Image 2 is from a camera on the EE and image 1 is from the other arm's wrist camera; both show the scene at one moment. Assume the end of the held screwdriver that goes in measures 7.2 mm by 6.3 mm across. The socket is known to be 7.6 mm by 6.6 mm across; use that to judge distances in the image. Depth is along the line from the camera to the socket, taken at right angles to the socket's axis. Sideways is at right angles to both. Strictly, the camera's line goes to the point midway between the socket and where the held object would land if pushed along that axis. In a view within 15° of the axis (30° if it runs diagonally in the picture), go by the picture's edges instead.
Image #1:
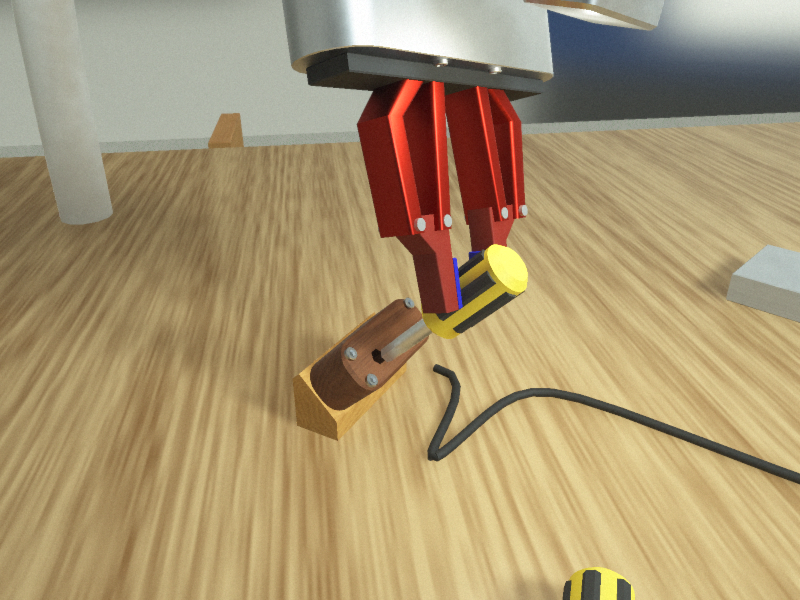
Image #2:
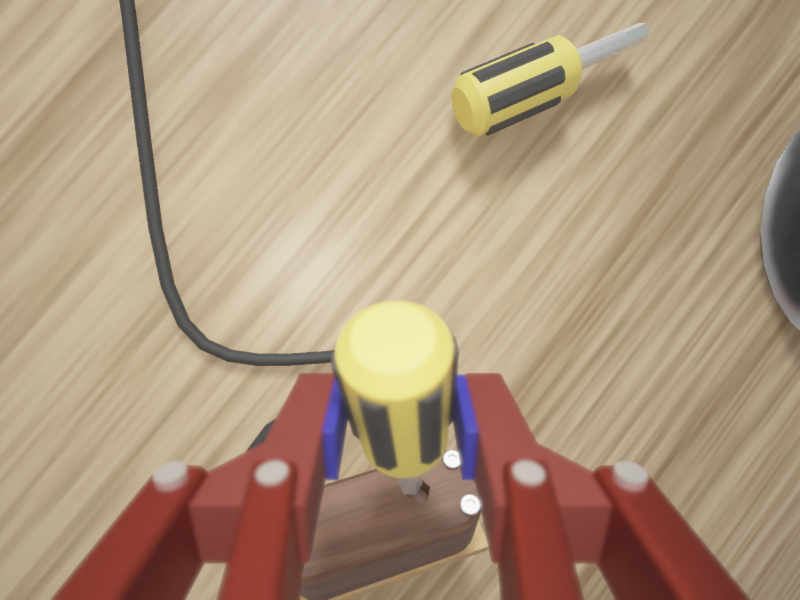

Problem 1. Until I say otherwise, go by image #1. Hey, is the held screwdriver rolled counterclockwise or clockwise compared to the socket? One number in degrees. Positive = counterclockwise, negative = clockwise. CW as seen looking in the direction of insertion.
-17

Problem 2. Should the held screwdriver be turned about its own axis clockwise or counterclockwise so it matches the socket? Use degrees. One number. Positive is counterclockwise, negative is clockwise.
17

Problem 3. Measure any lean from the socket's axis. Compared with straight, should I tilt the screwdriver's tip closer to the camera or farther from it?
Farther from the camera.

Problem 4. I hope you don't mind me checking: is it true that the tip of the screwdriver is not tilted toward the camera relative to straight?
No

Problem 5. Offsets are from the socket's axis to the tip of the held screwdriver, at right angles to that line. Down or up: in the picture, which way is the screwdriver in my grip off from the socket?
down

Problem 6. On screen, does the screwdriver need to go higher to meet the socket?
Yes

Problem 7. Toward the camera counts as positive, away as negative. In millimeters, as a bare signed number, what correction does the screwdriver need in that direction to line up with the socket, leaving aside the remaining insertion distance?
2

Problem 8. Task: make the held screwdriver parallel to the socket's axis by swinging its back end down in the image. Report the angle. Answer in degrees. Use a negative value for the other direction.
2
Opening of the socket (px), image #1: [378, 356]
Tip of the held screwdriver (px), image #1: [386, 355]
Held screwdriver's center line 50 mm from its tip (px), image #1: [463, 299]
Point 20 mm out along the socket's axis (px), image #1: [406, 337]
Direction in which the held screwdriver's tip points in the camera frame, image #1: [-0.62, 0.50, 0.60]
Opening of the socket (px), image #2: [418, 490]
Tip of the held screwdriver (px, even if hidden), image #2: [410, 483]
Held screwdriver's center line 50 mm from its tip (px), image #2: [401, 407]
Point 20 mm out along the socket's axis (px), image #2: [418, 464]
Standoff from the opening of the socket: 2 mm
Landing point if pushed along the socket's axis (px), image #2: [410, 486]
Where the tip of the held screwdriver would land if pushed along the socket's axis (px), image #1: [382, 357]

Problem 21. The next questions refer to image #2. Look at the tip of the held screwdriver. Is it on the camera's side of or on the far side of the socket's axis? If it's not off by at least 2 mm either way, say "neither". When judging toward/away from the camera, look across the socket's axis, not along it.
neither

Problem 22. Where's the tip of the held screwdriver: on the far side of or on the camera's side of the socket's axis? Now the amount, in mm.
Far side, 1 mm
